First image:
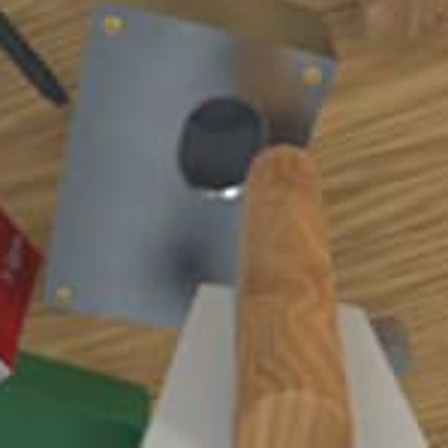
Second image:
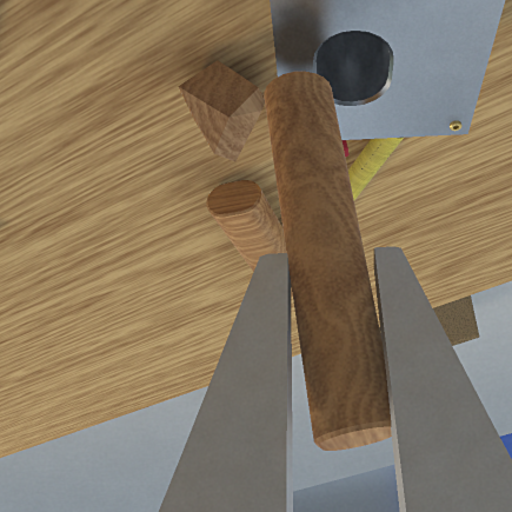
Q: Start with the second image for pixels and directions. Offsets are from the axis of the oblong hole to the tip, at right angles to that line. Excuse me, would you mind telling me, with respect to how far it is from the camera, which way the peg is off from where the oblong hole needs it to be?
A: Too near the camera
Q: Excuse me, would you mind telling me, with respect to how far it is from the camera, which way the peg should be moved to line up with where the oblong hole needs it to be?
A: Farther from the camera
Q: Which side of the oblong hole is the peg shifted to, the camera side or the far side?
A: The camera side, 2.6 mm.
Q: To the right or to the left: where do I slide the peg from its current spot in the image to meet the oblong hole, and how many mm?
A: To the right, 16.2 mm
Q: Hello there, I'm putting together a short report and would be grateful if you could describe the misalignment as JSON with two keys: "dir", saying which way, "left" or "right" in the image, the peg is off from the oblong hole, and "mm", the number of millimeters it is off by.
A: {"dir": "left", "mm": 16.2}
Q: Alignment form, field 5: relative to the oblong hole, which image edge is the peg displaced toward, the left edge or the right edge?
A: Left edge
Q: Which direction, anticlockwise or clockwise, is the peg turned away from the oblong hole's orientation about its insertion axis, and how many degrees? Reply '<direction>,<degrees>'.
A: anticlockwise,6
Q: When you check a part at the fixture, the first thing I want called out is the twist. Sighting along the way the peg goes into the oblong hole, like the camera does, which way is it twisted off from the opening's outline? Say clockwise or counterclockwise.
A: counterclockwise
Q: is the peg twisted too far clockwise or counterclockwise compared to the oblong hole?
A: counterclockwise
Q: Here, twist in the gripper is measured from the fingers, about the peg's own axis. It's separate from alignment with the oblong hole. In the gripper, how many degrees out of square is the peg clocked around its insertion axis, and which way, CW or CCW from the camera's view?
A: 4° CCW
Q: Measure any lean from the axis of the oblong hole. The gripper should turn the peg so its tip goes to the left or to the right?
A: So the tip goes to the right.
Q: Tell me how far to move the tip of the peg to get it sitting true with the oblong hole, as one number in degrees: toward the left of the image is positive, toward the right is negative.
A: -4°
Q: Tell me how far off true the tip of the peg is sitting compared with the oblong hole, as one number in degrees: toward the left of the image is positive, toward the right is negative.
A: 4°
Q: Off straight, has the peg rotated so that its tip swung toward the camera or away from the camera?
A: Toward the camera
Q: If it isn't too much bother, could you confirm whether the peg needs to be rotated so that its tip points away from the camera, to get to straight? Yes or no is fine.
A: Yes
